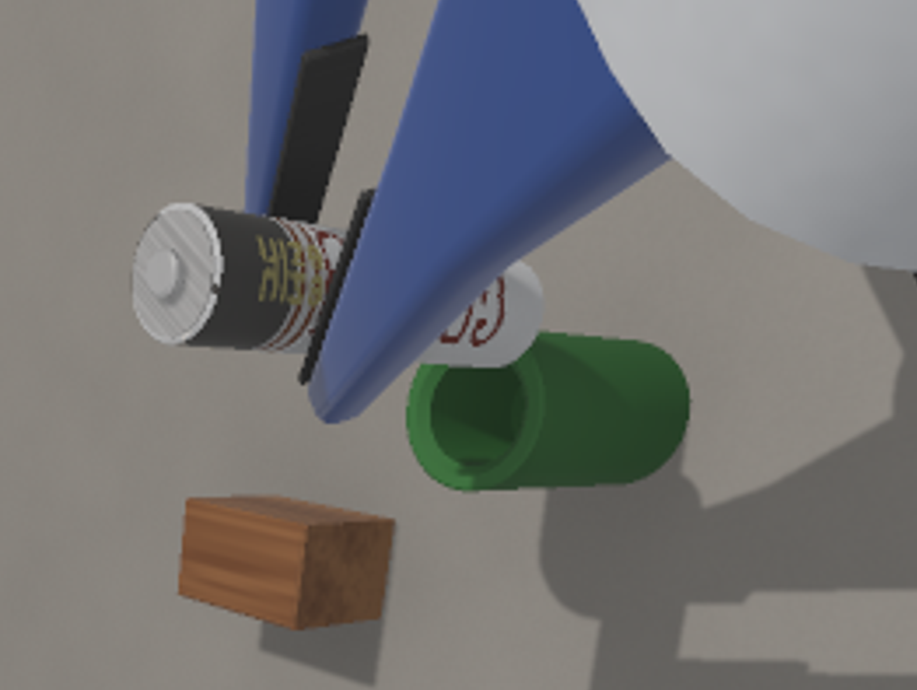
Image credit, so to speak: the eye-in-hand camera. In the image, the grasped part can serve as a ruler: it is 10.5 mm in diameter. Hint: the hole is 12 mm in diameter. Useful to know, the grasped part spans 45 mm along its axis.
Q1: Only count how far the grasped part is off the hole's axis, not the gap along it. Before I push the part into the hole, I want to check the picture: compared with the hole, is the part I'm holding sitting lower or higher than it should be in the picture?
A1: higher

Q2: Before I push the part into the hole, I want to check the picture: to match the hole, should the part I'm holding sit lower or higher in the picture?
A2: lower

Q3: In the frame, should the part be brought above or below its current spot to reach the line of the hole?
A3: Below

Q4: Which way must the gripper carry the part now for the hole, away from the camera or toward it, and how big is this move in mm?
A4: Away from the camera, 6.4 mm.
